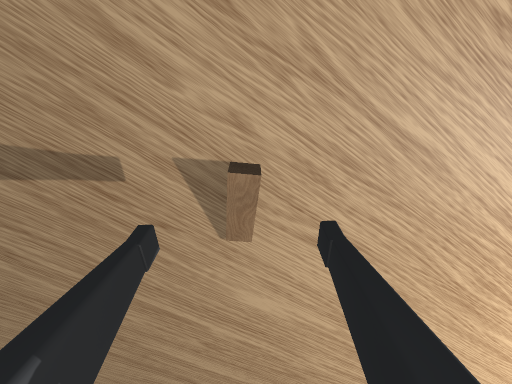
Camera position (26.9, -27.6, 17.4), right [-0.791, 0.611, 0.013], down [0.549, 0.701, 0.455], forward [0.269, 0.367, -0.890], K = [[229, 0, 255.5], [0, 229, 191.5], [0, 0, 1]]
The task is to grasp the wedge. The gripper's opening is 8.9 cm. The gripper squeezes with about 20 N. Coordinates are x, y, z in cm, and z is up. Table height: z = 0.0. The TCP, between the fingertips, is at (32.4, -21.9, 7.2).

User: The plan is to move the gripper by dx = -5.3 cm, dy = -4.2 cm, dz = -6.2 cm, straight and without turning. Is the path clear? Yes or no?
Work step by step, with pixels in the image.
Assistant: Path of the gripper's tip: (237, 235) to (264, 97)
Height above the table: 7.2 cm to 1.1 cm
Nothing is in the way.
Answer: Yes
